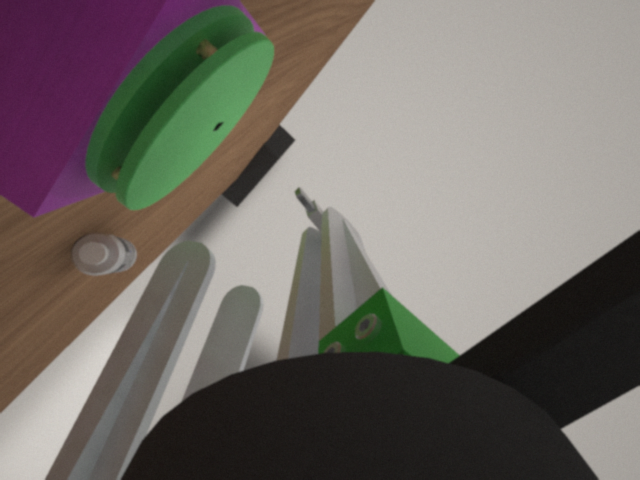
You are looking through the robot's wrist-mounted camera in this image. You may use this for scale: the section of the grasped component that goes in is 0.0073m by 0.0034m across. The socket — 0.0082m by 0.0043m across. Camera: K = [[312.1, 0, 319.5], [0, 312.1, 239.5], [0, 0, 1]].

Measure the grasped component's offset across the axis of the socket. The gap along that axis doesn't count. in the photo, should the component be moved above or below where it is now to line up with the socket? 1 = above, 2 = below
2
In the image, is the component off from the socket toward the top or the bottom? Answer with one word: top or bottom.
top
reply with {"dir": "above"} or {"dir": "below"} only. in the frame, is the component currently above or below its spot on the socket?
{"dir": "above"}
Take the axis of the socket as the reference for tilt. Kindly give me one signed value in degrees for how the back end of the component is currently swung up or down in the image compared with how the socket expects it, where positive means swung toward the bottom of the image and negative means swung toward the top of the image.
+8°
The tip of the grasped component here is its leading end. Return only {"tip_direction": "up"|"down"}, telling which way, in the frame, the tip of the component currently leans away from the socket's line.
{"tip_direction": "up"}
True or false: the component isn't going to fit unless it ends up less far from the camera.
False
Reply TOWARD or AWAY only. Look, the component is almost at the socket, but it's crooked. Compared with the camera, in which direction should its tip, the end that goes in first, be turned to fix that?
AWAY
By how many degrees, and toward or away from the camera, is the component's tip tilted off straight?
20 degrees, toward the camera.
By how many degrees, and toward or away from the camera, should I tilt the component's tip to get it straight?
20 degrees, away from the camera.
